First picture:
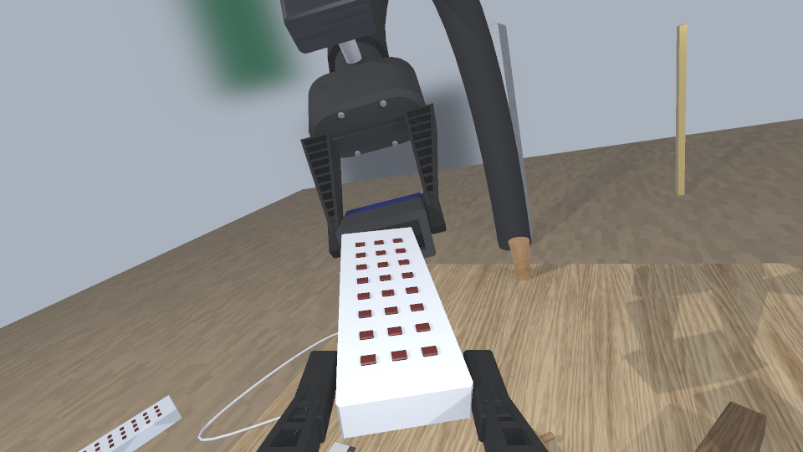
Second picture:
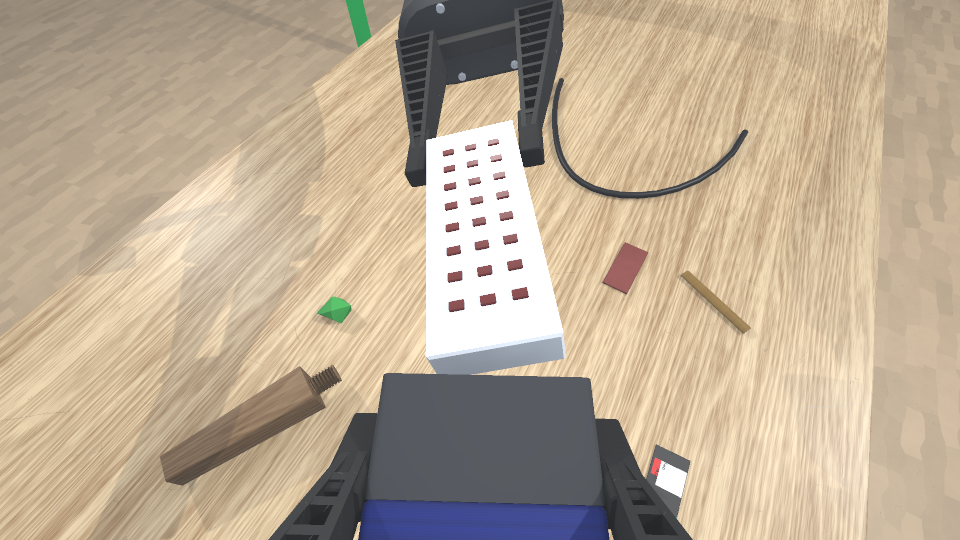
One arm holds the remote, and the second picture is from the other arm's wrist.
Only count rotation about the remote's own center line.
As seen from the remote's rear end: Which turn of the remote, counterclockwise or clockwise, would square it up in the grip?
Clockwise
